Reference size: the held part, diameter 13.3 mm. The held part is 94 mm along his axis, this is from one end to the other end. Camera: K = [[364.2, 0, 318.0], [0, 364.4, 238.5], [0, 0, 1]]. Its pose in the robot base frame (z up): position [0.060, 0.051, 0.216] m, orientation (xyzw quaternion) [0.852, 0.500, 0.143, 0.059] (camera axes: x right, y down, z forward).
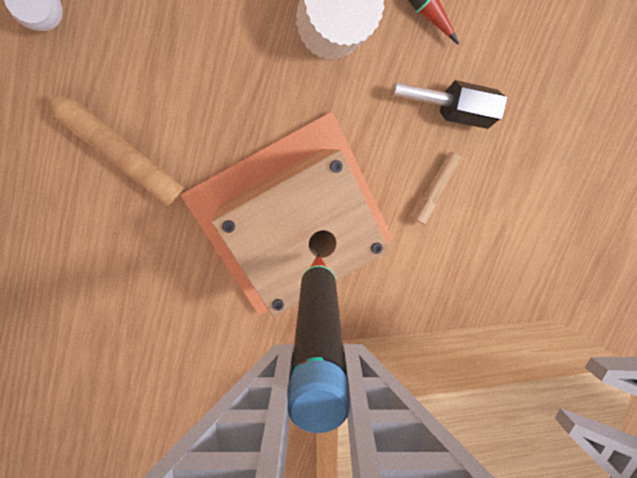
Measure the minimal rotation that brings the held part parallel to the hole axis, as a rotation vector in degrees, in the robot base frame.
[-11, 2, 0]
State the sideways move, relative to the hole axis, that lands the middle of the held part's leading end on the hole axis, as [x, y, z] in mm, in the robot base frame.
[-1.2, 4.5, 0.0]
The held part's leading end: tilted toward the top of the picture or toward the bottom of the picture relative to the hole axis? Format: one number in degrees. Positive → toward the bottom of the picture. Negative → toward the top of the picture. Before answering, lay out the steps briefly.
Leading end at (318, 255)
50 mm back along its center line: (318, 309)
If it were straight, that would be at (346, 299)
The difference has a component of 8.5 px toward the bottom of the picture
At about 2.85 px/mm, that's 8.5 / 2.85 = 3.0 mm
Its tail end leans asin(3.0 / 50) = 3° that way, so its leading end points toward the top of the picture
Answer: -3
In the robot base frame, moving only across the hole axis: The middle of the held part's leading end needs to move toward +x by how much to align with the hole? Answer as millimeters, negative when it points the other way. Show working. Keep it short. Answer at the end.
Move to the right ≈ 3.4 mm, along [0.47, 0.88, 0.00]
Move toward the bottom of the picture ≈ -3.2 mm, along [0.88, -0.47, 0.00]
x: 3.4 × 0.47 + -3.2 × 0.88 = -1.2 mm
Answer: -1.2
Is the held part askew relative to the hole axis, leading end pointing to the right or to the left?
right
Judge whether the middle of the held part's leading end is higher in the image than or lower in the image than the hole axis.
lower
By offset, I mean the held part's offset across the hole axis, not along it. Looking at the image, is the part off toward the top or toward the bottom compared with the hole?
It's off toward the bottom of the image.
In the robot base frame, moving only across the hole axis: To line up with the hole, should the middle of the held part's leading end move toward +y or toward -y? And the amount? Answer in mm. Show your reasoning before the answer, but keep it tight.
Move to the right ≈ 3.4 mm, along [0.47, 0.88, 0.00]
Move toward the bottom of the picture ≈ -3.2 mm, along [0.88, -0.47, 0.00]
y: 3.4 × 0.88 + -3.2 × -0.47 = 4.5 mm
Answer: +y, 4.5 mm
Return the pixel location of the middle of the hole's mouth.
(322, 244)
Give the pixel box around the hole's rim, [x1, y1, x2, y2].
[308, 230, 336, 257]
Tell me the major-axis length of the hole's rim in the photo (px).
29 px
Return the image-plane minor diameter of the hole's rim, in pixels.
27 px
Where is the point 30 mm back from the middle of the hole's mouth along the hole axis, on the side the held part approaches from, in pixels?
(337, 263)
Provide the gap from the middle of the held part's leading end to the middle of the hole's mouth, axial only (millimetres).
7.7 mm
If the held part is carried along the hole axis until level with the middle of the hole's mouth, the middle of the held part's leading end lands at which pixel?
(315, 250)
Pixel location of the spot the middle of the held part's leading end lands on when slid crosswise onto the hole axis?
(325, 248)
